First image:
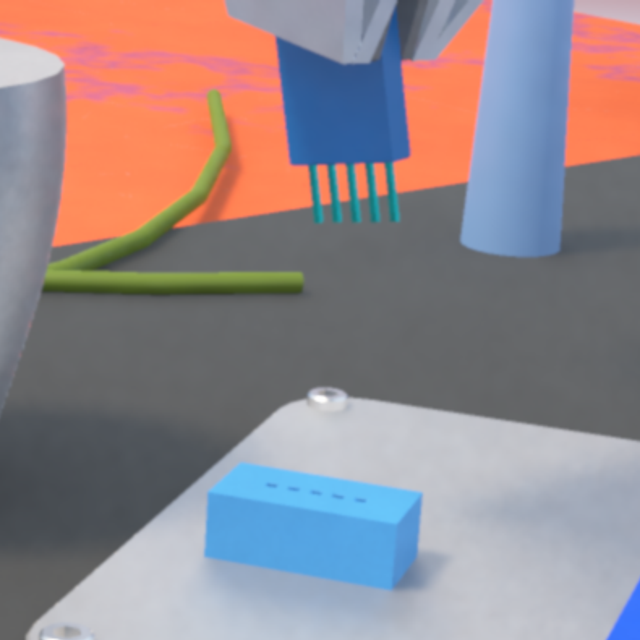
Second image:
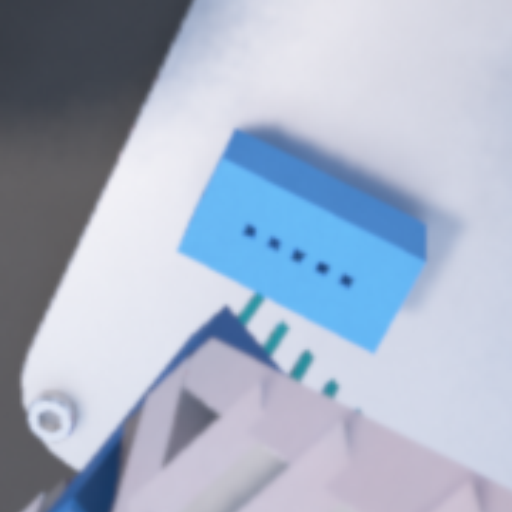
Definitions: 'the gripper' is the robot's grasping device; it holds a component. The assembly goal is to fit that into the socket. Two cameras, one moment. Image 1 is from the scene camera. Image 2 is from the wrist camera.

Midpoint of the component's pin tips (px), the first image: [356, 222]
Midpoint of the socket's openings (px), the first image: [316, 492]
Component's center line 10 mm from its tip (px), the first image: [346, 130]
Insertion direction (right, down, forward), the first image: [-0.06, 0.95, 0.29]
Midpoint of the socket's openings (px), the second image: [298, 256]
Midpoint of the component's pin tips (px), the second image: [307, 355]
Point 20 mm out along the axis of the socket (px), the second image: [271, 382]
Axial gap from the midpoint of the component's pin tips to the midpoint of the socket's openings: 28.4 mm
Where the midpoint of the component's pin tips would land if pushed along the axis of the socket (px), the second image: [337, 180]
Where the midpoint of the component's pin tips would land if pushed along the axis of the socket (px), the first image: [337, 468]
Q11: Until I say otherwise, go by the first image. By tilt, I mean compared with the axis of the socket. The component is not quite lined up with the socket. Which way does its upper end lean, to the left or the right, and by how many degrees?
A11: To the left, 10.4°
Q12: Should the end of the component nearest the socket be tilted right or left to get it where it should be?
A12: left
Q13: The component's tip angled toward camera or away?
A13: toward
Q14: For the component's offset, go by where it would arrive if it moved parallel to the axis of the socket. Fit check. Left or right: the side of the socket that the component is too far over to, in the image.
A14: Right
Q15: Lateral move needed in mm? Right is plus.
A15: -2.2 mm
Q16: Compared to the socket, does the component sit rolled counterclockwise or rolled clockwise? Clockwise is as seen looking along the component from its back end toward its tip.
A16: Clockwise
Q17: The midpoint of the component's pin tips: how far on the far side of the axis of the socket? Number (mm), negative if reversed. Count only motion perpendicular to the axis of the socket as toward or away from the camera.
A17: 8.6
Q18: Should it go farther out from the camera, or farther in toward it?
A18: Farther in toward the camera, 8.6 mm.
